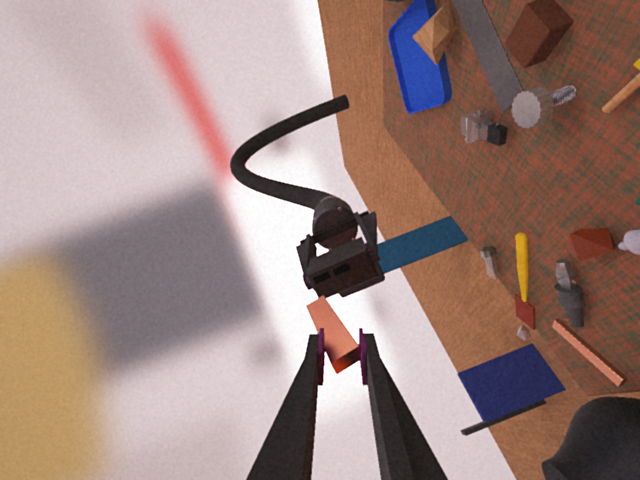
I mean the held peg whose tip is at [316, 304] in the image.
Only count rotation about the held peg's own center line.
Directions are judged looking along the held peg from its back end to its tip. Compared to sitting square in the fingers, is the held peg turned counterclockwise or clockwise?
Counterclockwise
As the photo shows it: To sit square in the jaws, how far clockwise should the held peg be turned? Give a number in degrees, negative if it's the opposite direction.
25.2
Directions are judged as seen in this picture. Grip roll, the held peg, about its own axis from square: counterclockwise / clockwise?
Counterclockwise
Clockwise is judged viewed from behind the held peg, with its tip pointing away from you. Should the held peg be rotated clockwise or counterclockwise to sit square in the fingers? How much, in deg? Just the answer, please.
Clockwise, 25.2°
